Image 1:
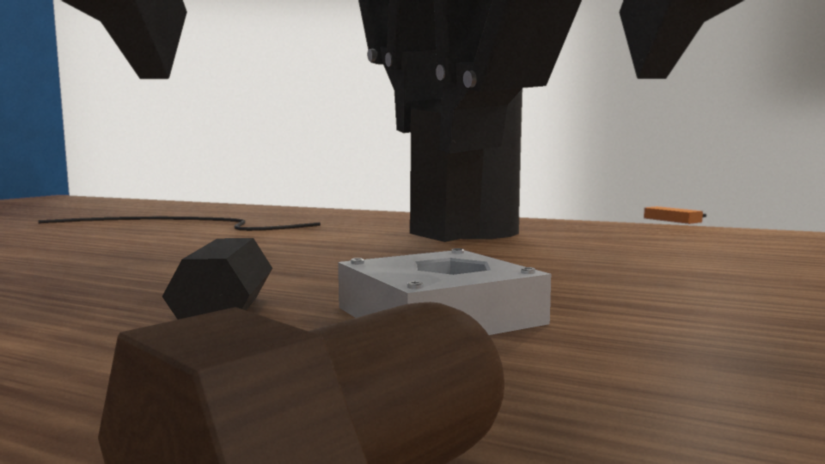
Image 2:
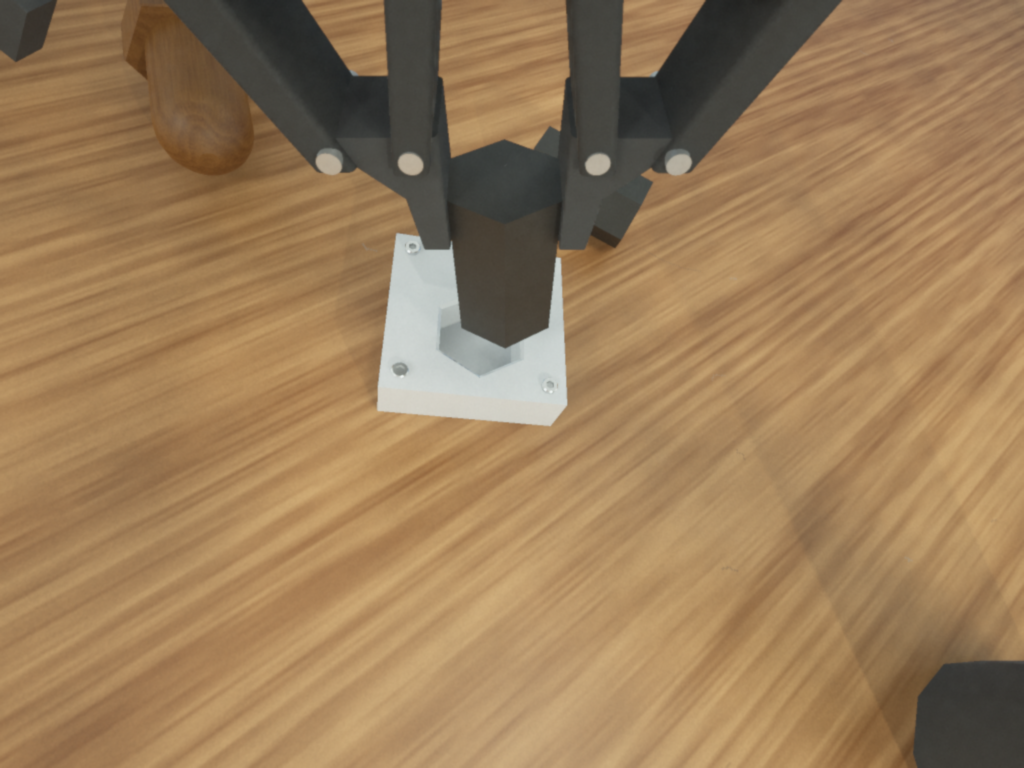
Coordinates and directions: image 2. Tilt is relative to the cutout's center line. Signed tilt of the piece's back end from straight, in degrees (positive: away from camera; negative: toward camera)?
+2.3°

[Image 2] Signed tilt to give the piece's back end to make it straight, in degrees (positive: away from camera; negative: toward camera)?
-2.3°

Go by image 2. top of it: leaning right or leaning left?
left

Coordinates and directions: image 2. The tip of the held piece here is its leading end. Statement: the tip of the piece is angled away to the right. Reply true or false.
true

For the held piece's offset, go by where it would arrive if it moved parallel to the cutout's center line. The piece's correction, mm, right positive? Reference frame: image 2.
-4.1 mm

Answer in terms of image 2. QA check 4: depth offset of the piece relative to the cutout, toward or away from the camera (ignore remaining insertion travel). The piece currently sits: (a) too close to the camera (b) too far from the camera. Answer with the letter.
b

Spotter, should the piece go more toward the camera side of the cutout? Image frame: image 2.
Yes

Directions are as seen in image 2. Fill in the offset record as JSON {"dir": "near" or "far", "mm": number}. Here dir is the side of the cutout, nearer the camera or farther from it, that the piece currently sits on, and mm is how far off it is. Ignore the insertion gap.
{"dir": "far", "mm": 1.8}
